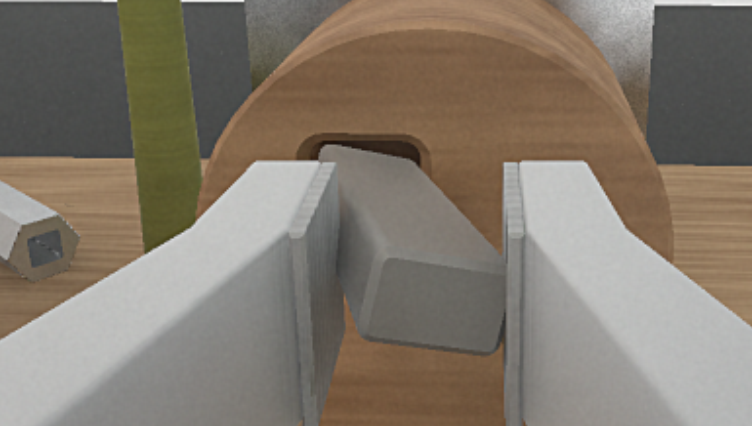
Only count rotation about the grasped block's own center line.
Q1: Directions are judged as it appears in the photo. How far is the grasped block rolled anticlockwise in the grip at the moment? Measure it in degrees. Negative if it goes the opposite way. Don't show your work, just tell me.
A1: -15
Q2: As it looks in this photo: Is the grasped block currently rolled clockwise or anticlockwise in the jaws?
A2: clockwise
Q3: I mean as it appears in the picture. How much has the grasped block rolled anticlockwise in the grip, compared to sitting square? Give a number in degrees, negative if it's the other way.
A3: -15
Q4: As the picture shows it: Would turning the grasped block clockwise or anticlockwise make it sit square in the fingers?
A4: anticlockwise
